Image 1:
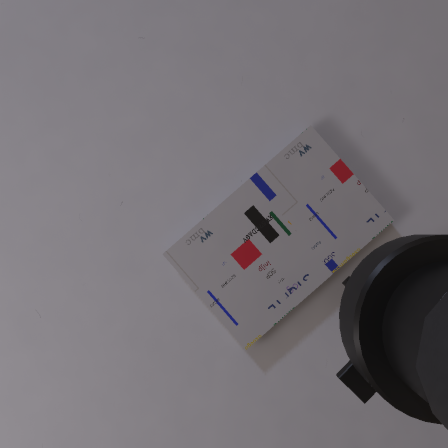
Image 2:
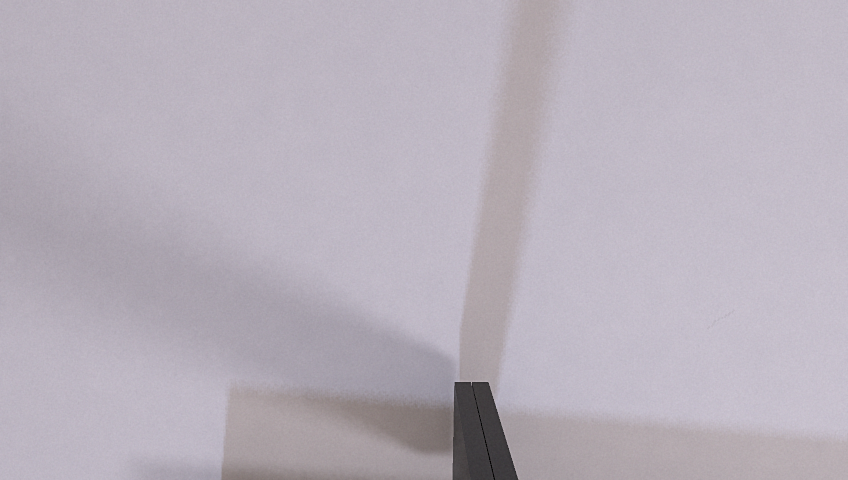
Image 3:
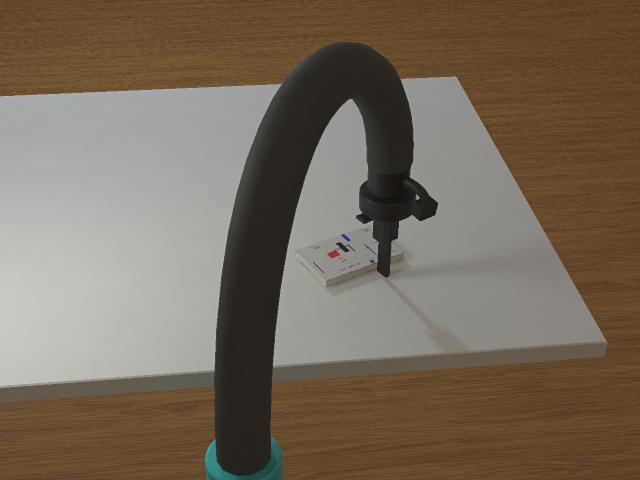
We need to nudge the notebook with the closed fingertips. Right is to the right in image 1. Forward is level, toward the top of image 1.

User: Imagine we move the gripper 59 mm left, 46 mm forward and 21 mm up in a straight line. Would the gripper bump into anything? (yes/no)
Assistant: yes
